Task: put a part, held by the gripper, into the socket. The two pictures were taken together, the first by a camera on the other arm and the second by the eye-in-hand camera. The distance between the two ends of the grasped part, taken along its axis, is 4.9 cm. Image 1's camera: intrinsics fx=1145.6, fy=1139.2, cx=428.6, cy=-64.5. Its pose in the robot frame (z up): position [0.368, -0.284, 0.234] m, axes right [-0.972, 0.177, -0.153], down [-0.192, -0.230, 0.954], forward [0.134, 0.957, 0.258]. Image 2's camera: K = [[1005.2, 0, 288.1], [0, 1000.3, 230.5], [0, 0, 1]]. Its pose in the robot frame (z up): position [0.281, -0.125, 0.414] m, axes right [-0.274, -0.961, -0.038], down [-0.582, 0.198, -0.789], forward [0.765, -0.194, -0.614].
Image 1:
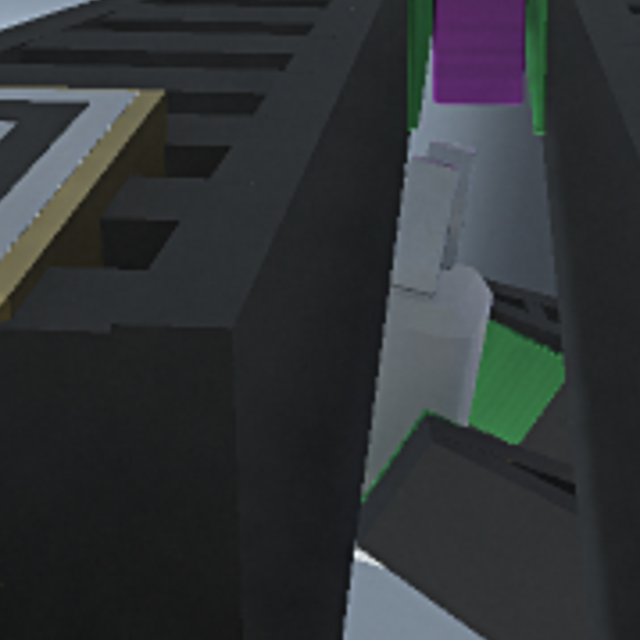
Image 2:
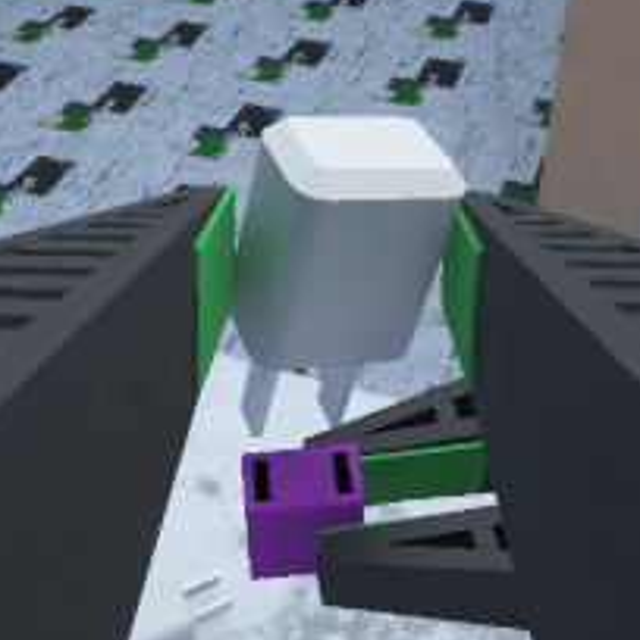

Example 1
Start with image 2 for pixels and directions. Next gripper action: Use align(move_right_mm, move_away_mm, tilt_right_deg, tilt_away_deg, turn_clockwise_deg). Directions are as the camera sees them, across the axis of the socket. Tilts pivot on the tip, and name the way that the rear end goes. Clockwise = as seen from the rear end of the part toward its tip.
align(1.9, -3.5, -12, -12, 13)
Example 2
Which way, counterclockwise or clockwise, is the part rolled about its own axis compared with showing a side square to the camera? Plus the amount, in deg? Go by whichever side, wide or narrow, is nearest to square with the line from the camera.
Counterclockwise, 31°
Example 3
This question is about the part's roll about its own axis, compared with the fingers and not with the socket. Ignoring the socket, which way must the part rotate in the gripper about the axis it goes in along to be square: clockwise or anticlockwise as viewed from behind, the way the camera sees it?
clockwise
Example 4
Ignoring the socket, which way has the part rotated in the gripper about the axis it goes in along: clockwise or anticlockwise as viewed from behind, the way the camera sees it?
anticlockwise
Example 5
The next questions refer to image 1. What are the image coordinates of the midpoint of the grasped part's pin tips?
(445, 151)
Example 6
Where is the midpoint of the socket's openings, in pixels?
(475, 77)
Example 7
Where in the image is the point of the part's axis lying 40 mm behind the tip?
(386, 454)
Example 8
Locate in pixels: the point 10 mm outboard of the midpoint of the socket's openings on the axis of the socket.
(474, 150)
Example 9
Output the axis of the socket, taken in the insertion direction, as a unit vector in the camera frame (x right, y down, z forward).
[0.01, -0.97, -0.24]
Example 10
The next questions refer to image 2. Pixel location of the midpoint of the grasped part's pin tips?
(289, 419)
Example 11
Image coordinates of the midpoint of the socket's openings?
(302, 476)
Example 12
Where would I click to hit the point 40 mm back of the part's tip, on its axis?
(352, 201)
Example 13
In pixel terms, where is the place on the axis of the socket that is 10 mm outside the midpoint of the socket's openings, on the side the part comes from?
(302, 442)
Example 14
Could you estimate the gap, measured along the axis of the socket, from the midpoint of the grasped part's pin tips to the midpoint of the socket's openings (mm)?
11 mm
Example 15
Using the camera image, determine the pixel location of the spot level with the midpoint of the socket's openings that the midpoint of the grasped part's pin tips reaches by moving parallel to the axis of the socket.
(289, 457)
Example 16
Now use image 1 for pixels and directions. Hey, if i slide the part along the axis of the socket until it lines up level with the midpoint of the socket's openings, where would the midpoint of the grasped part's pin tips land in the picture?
(446, 72)
